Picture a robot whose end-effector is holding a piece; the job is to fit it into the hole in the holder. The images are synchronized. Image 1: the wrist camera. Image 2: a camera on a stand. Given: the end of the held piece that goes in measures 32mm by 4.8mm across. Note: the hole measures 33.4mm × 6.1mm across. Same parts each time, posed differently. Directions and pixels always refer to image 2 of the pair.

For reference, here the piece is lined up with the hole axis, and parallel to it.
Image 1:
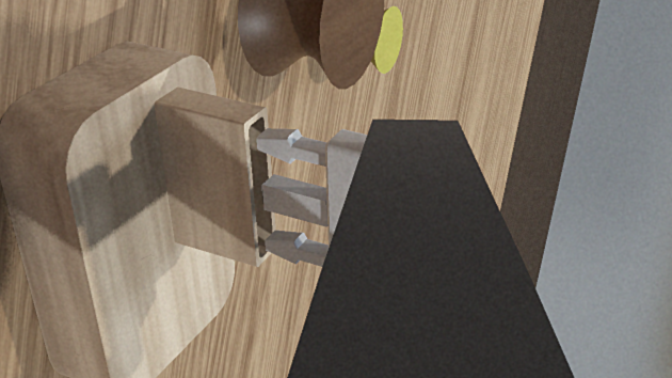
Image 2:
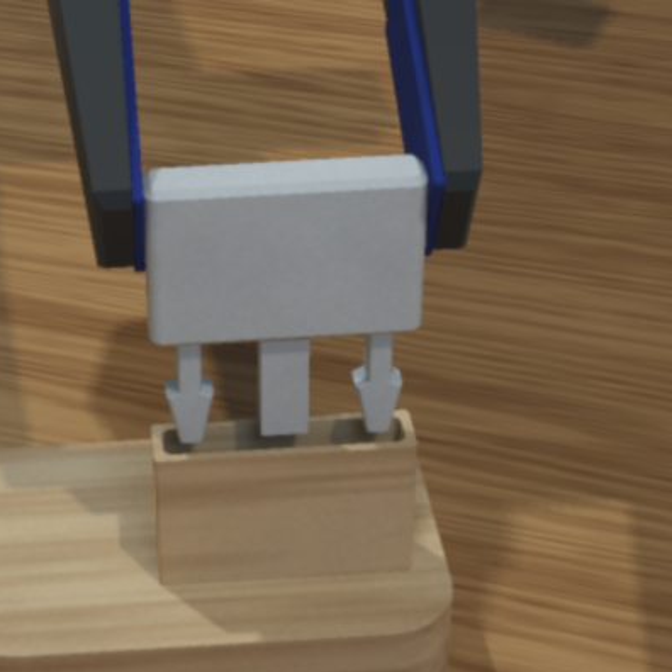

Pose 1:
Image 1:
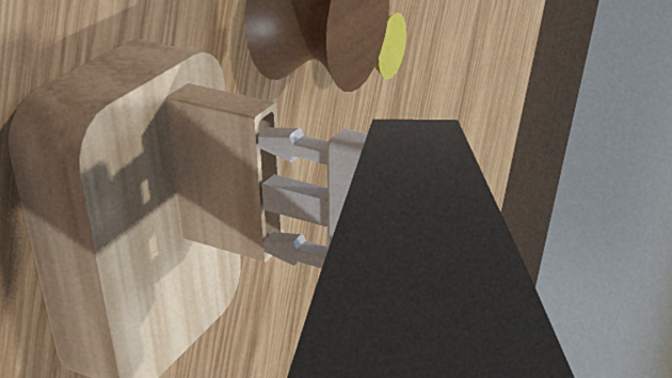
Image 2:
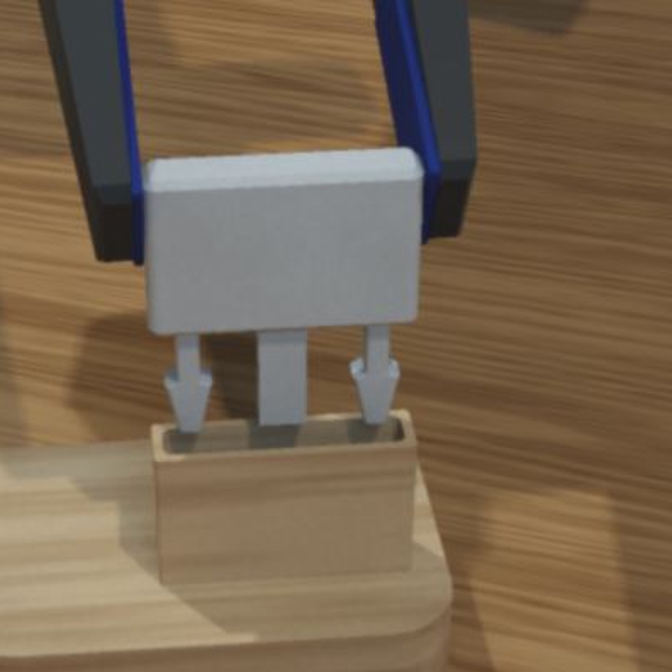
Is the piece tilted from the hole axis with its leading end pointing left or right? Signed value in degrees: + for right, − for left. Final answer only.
0
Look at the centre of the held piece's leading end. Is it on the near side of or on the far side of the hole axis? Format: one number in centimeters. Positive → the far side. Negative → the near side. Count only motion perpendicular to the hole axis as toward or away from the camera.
0.29
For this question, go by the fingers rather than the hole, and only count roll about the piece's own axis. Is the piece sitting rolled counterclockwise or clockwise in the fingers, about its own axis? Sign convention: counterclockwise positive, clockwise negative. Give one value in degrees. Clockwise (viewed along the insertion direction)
-3
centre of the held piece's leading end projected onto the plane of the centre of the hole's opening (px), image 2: (281, 423)

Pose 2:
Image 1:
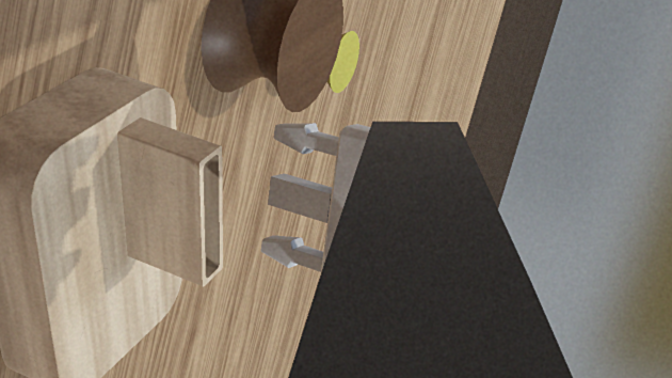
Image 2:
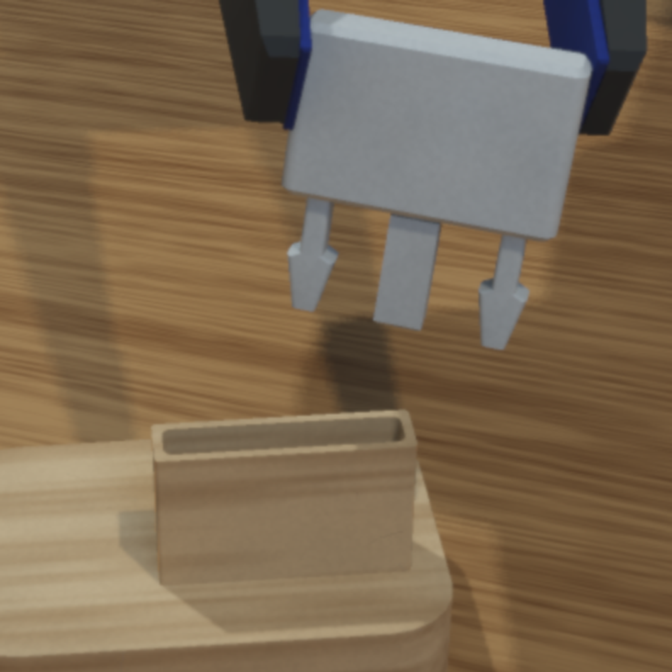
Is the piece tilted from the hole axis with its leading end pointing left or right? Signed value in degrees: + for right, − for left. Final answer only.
-7
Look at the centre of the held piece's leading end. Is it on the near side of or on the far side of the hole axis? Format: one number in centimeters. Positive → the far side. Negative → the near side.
0.32
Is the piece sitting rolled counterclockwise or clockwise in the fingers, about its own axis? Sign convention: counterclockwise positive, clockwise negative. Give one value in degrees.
-19
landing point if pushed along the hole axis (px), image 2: (394, 424)
